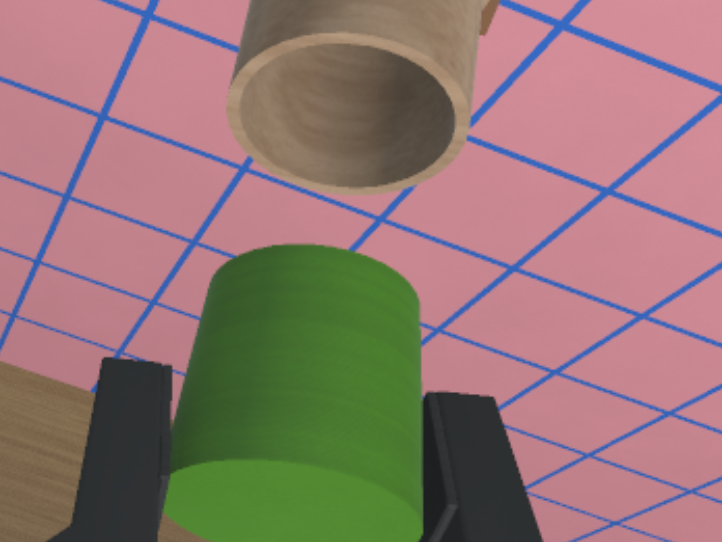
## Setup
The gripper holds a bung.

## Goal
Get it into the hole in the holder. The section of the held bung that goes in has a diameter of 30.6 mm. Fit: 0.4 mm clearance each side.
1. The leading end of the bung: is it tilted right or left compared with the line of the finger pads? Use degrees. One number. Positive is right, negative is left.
6.4
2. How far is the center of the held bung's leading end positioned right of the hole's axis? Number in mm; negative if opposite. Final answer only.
-0.2
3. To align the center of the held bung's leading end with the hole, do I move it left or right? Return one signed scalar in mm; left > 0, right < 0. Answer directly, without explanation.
-0.2
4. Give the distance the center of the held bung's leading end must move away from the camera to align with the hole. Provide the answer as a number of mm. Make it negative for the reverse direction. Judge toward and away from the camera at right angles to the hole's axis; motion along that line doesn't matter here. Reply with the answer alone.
-1.0
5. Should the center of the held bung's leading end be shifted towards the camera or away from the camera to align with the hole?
towards
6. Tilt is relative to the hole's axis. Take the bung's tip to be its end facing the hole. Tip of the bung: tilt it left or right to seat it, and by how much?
Right by 2.3°
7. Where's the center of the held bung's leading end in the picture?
(312, 304)
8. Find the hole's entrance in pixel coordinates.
(344, 120)
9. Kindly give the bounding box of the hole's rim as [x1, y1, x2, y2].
[239, 43, 454, 187]
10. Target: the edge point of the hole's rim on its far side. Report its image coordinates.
(333, 186)
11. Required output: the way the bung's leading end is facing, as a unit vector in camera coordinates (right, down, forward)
[0.19, -0.86, 0.47]
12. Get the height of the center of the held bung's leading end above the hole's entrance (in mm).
31.8 mm
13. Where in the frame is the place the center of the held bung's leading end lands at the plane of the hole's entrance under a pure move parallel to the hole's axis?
(342, 125)
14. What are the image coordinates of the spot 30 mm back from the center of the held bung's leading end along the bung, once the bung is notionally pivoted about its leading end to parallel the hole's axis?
(277, 507)
